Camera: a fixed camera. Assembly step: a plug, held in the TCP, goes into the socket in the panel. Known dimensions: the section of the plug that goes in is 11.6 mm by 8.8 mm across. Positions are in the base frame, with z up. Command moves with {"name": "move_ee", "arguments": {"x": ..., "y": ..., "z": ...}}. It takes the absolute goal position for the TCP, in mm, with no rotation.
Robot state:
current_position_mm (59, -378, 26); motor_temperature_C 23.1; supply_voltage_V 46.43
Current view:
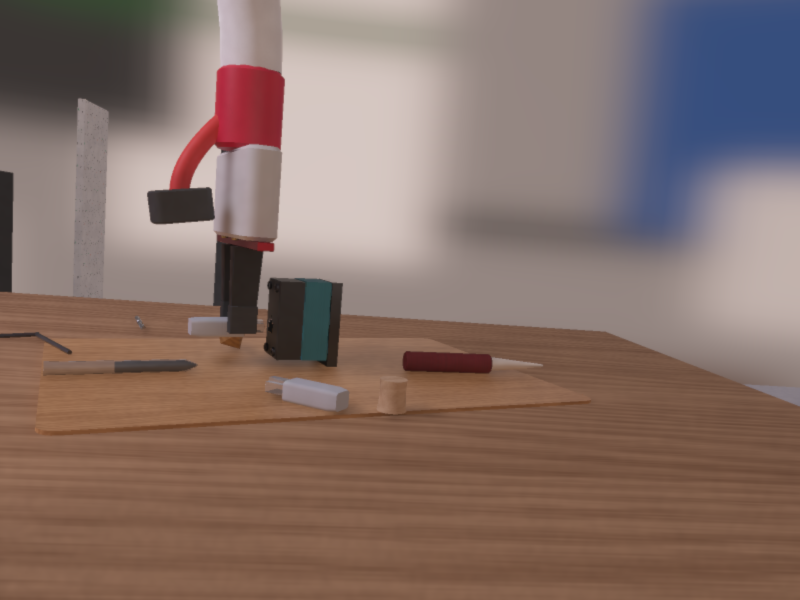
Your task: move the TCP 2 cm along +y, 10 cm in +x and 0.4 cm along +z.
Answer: {"name": "move_ee", "arguments": {"x": 159, "y": -358, "z": 30}}
